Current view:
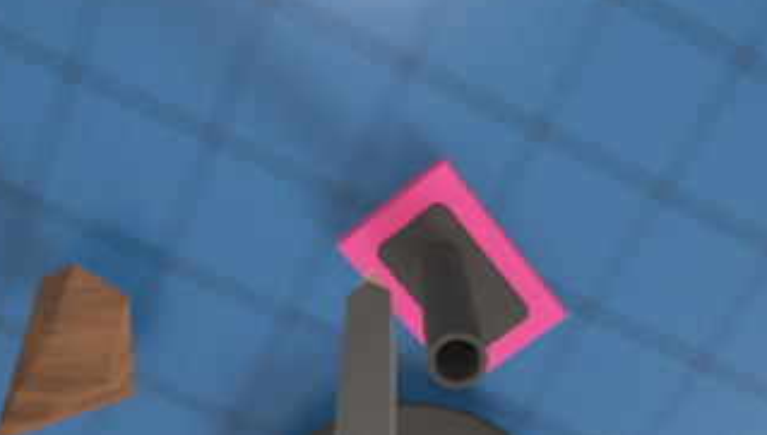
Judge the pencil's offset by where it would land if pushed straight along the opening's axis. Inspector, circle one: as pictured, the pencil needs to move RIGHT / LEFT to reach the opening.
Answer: Right
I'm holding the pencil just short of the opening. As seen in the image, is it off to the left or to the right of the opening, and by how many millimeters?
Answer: To the left, 18.2 mm
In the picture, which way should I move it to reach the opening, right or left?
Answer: right
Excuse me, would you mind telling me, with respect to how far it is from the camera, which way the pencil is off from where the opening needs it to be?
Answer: Too near the camera
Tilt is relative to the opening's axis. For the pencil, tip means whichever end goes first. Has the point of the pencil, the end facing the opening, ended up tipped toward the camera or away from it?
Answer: Toward the camera
